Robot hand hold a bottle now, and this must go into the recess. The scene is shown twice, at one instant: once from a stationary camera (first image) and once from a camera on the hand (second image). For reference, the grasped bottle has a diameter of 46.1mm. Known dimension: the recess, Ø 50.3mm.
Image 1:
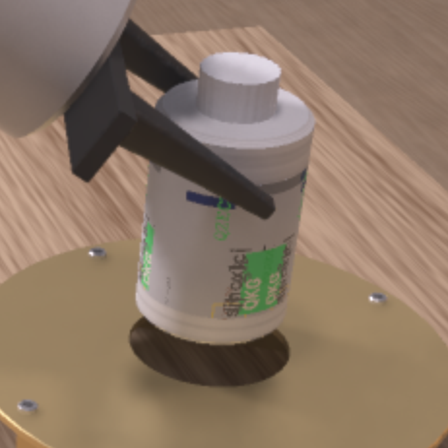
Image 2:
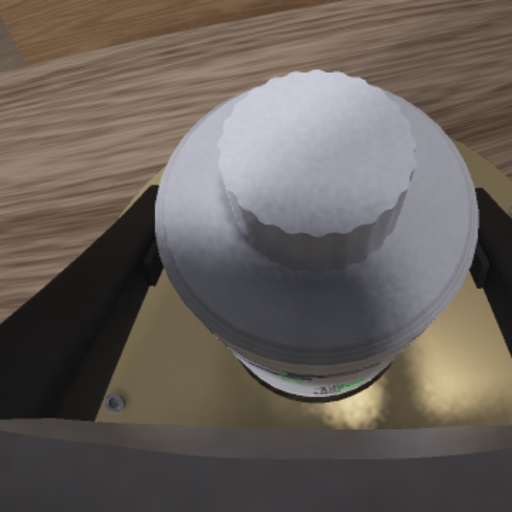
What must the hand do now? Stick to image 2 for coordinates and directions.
It's lined up and straight, so slide it straight in.
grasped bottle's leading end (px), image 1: (210, 308)
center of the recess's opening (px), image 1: (209, 343)
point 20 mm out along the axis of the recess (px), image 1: (216, 287)
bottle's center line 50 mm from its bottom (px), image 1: (228, 160)
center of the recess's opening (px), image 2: (316, 317)
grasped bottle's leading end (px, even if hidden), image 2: (316, 311)
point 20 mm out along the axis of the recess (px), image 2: (316, 299)
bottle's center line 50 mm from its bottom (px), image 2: (316, 239)
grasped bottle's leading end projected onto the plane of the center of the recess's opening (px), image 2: (316, 321)
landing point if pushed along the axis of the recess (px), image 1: (205, 343)
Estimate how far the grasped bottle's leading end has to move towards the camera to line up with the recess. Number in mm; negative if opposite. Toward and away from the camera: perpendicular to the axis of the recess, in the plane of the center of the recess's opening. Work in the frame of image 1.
-0.2
